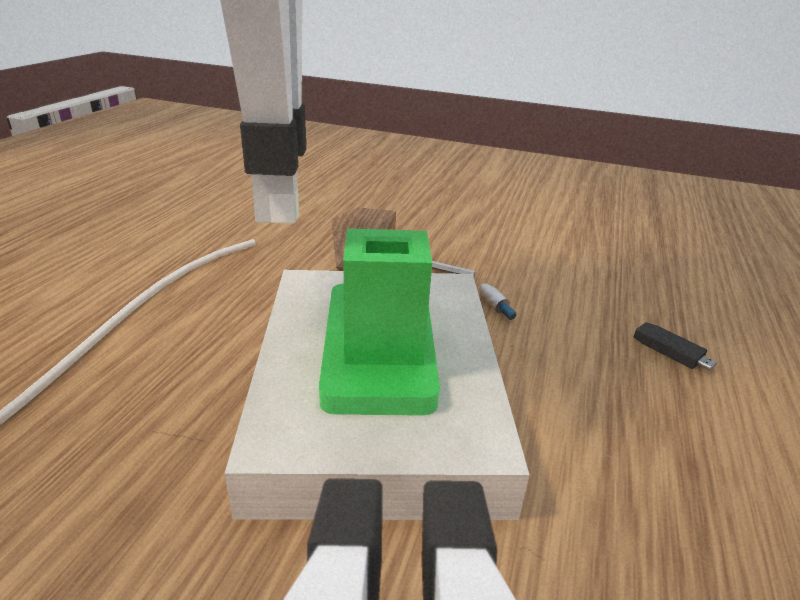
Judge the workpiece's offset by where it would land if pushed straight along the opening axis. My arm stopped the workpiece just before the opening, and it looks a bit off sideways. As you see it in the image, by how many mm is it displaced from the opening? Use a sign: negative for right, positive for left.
+41.1 mm
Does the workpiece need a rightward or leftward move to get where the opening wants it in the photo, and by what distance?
Rightward, 41.1 mm
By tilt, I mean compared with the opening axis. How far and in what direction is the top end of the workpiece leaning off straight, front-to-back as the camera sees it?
7° away from the camera
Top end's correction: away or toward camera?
toward
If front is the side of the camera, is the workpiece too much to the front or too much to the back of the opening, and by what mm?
Too much to the back, 7.5 mm.
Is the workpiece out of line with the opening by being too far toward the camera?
No
